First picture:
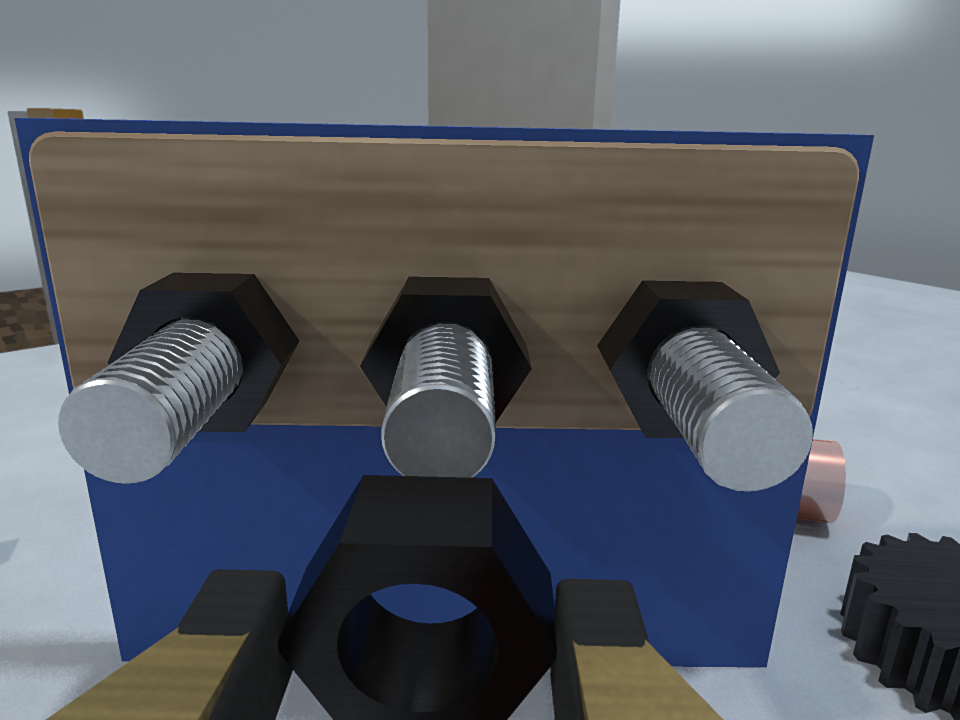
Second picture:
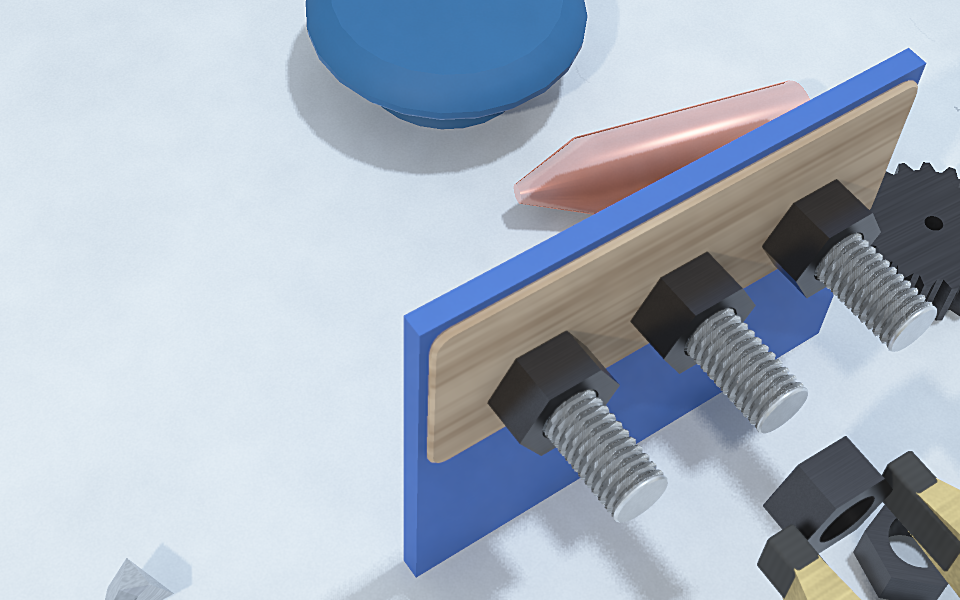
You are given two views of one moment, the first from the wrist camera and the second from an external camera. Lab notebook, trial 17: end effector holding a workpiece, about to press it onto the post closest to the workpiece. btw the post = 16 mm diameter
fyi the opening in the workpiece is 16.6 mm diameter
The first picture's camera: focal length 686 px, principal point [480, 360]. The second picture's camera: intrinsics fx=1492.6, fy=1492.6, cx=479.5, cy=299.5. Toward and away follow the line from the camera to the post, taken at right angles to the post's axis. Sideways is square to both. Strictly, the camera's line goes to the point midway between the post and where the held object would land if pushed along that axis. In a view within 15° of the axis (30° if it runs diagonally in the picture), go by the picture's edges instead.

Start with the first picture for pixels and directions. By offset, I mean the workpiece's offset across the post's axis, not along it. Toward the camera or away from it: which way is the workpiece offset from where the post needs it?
Away

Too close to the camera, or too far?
Too far.

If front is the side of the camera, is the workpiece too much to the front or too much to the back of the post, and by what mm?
Too much to the back, 11.0 mm.
